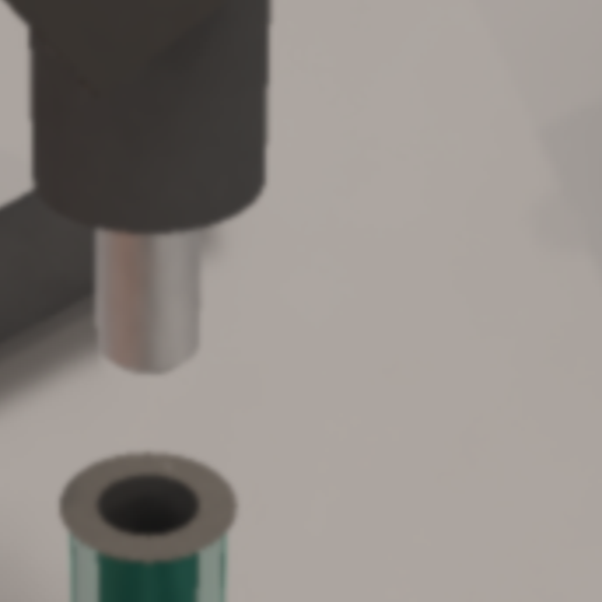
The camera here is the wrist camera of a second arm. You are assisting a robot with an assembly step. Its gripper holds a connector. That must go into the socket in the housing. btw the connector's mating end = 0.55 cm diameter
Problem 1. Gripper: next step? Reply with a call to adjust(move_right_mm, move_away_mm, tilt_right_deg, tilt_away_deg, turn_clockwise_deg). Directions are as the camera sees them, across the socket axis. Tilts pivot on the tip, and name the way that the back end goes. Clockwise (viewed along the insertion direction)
adjust(0.0, 0.0, 0, 0, 0)
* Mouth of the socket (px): (148, 505)
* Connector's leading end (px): (148, 355)
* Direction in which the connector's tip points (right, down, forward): [0.00, 0.88, 0.47]
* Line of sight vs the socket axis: 53 deg
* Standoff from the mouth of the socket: 10 mm
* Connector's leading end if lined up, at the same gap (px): (148, 355)
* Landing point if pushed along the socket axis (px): (148, 505)
